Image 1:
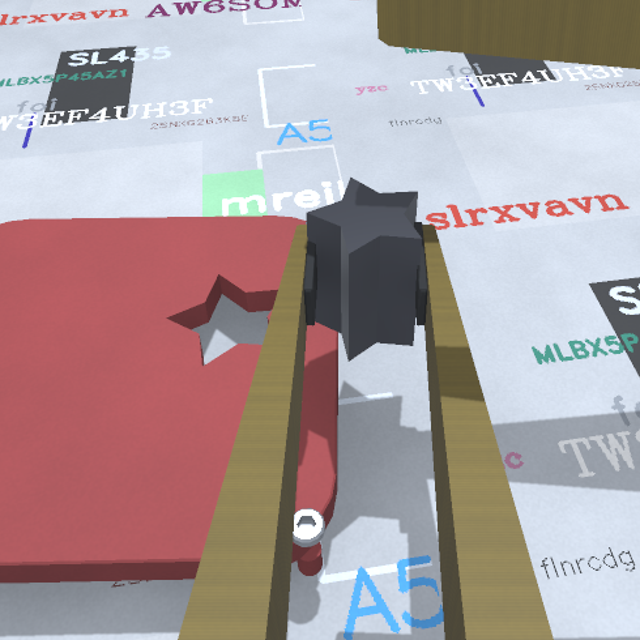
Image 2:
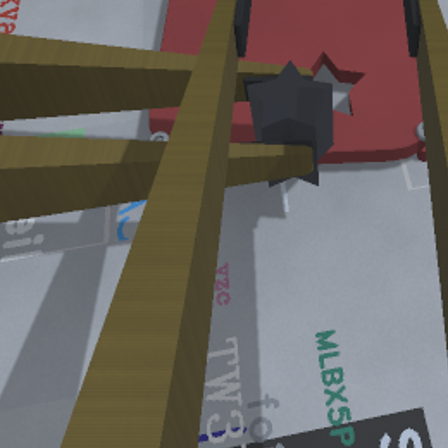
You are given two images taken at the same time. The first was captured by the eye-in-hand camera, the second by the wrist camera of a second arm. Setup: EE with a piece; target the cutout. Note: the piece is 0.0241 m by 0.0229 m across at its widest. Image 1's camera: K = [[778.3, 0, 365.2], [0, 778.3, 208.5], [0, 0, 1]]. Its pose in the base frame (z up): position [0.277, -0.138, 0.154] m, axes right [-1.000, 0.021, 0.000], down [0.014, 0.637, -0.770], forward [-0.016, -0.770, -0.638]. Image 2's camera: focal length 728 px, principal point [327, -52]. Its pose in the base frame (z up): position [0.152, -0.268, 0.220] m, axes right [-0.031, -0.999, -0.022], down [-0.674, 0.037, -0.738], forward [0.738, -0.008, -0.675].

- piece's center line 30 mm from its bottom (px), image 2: [289, 99]
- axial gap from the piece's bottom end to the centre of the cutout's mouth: 8.9 mm
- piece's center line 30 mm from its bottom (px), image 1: [369, 219]
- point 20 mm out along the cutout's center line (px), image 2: [323, 49]
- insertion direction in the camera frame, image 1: [0.00, 0.77, 0.64]
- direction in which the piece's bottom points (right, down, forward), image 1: [-0.02, 0.77, 0.64]
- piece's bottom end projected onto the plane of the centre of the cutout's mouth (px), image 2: [296, 171]
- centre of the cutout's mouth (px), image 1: [231, 317]
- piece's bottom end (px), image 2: [294, 156]
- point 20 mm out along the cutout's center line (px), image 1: [221, 257]
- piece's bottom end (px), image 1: [366, 320]
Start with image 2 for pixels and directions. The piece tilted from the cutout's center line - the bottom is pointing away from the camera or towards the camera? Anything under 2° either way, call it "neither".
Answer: neither
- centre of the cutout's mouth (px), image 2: [324, 86]
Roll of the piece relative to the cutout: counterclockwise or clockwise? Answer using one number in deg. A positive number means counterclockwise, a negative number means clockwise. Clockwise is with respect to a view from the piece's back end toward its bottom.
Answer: -1
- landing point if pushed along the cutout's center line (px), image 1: [366, 346]
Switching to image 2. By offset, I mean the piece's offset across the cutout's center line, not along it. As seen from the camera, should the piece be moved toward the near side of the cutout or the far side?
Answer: far
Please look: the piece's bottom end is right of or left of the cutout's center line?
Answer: left
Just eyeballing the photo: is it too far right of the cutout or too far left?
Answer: It's too far left.
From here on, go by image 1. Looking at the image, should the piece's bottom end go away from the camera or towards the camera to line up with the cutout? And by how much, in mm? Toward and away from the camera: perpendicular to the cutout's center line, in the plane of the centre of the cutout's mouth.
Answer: away, 13.3 mm
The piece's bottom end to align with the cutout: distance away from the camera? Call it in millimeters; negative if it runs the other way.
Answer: 13.3
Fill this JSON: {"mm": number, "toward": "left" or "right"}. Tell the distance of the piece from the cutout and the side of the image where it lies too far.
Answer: {"mm": 31.4, "toward": "right"}
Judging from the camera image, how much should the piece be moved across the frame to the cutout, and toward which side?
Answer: 31.4 mm toward the left
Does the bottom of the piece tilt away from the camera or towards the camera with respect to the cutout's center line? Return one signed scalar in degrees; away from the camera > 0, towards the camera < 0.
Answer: 0
